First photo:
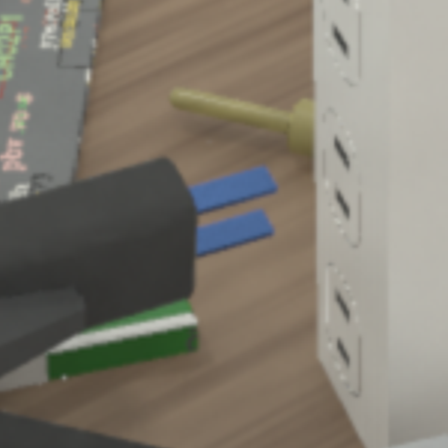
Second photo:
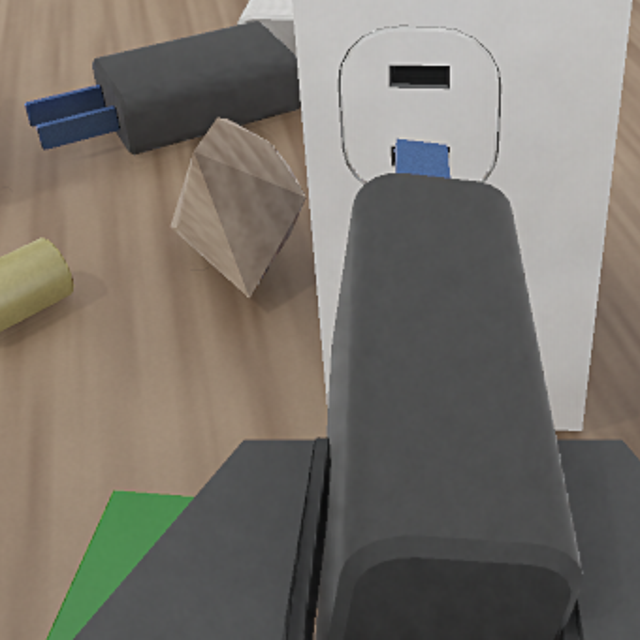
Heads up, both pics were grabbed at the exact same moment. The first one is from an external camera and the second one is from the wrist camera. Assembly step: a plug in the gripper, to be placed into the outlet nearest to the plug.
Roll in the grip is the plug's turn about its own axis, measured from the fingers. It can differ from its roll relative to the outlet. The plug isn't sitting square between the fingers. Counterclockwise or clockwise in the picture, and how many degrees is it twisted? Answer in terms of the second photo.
Clockwise, 10°

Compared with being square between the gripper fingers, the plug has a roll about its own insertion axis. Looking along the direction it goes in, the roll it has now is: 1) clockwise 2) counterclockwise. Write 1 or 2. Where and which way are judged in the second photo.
1

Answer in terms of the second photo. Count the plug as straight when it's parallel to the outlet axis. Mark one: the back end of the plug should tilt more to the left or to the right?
left

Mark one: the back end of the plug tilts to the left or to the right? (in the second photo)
right

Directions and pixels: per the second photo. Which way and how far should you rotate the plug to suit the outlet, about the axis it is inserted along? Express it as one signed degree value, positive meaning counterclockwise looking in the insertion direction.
+10°

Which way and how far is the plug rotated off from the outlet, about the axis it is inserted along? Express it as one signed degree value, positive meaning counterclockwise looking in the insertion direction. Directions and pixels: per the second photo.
-10°

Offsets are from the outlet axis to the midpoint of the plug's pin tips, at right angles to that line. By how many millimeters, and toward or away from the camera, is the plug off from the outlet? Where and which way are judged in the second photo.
2 mm away from the camera.

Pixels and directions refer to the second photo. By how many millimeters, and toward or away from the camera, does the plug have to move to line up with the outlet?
2 mm toward the camera.
